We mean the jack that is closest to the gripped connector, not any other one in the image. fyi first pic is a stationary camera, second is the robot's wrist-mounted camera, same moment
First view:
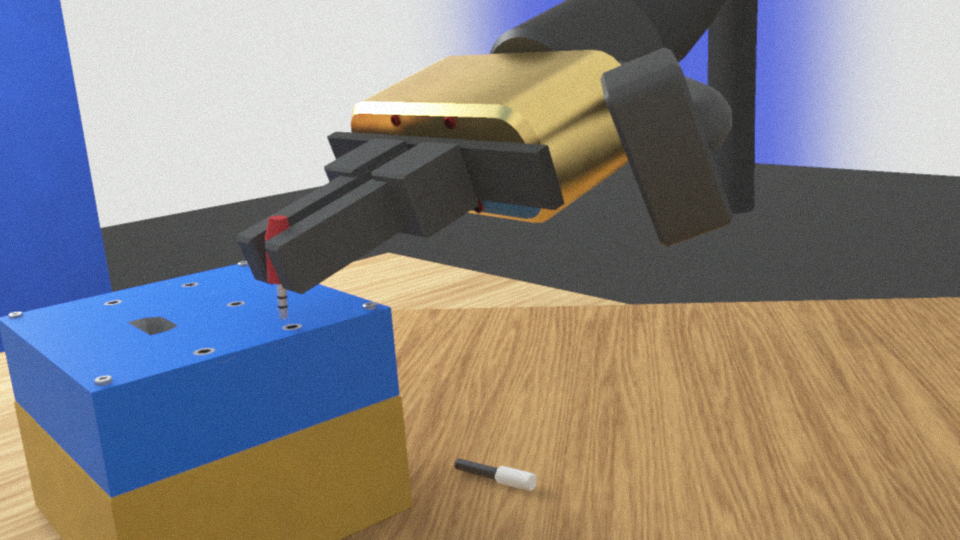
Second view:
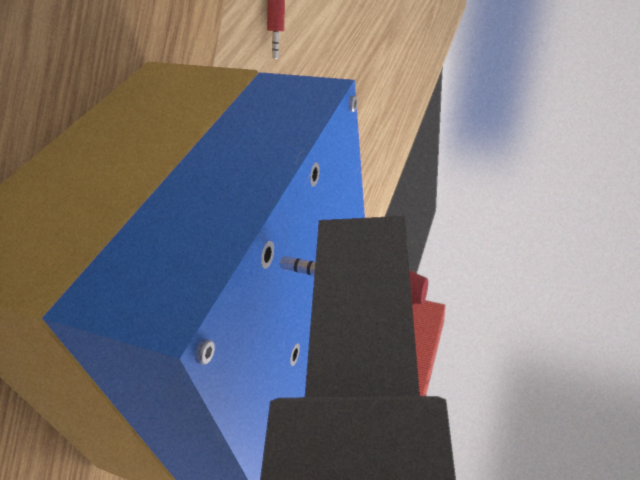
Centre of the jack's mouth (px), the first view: x=291, y=327
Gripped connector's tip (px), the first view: x=283, y=318
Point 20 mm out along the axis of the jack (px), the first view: x=285, y=272
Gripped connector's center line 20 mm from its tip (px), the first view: x=280, y=263
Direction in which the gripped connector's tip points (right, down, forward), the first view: [-0.01, 0.96, 0.27]
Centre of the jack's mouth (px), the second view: x=267, y=254
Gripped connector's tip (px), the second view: x=282, y=262
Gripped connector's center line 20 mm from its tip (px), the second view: x=356, y=277
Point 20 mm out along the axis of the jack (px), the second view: x=344, y=270
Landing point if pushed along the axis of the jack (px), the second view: x=272, y=260
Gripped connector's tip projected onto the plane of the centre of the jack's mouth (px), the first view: x=284, y=326

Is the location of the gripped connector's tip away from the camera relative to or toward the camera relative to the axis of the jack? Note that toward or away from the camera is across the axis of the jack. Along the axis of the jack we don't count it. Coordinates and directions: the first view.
Away

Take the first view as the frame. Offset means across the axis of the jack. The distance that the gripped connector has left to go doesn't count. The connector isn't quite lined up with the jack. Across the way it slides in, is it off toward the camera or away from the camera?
away

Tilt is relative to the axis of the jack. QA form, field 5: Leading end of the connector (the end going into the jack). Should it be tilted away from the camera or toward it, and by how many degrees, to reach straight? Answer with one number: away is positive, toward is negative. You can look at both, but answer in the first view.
-2°

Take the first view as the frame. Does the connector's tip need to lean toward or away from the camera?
It needs to lean toward the camera.

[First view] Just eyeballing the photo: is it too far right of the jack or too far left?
It's too far left.

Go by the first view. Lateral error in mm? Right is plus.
-3 mm

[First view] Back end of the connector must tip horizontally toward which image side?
Left

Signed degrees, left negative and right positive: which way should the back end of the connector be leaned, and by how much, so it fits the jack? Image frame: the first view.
-4°

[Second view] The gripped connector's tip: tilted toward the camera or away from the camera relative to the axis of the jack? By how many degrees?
4° away

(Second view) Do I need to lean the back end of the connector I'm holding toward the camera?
No.

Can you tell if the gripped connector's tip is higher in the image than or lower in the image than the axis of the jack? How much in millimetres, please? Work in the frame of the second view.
1 mm lower

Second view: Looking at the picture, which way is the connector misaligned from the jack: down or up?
Down
